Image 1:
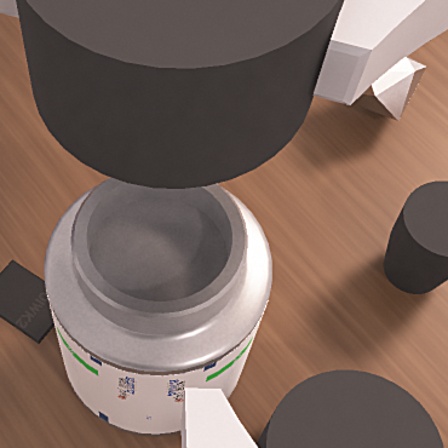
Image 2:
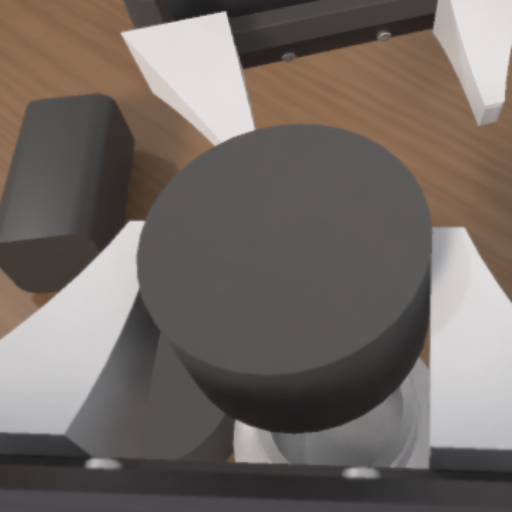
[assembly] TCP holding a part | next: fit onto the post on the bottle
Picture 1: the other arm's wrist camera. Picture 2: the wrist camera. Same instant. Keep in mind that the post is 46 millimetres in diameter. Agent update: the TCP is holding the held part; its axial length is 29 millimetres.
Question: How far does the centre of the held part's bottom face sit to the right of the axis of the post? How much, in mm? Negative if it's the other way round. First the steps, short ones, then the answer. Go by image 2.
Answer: Lower end at [306, 308], post at [335, 406]
Gap along the axis ≈ 59.7 mm
Pushed straight on, it lands at [333, 406]
Its miss has a component of 2.5 px to the left
Scale that way ≈ 3.64 px/mm
Offset = 2.5 / 3.64 = 0.7 mm
Answer: -0.7

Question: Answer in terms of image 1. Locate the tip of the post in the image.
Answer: [159, 235]

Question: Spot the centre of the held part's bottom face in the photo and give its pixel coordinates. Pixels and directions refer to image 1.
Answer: [171, 71]

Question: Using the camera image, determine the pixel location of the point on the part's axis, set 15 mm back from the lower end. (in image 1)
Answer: [175, 7]

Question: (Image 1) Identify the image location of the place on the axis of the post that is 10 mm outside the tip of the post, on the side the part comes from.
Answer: [160, 214]

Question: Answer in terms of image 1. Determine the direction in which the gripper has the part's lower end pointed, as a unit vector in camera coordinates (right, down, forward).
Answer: [0.03, 0.40, 0.92]

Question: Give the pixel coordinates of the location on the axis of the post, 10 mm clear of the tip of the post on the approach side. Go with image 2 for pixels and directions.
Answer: [332, 393]

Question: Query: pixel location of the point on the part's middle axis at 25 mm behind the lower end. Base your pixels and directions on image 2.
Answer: [289, 245]

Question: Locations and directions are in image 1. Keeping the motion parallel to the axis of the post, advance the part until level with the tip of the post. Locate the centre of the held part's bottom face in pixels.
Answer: [161, 236]

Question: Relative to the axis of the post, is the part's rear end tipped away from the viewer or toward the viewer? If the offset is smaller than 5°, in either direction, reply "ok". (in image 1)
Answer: ok
